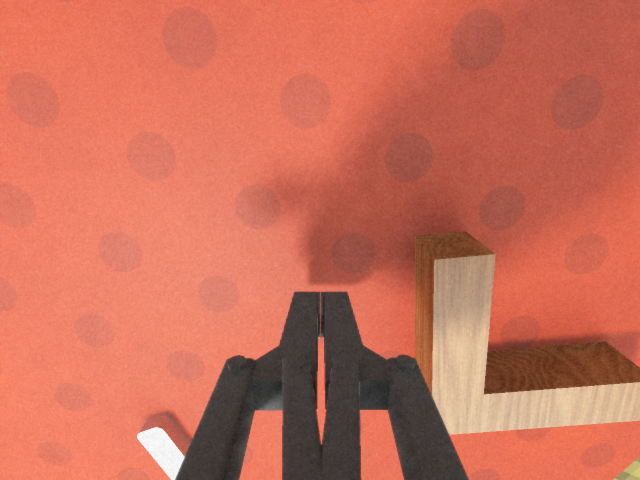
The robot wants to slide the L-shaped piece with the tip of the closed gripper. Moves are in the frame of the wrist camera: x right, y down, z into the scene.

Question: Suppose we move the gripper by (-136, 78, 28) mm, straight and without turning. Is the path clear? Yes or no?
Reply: Yes
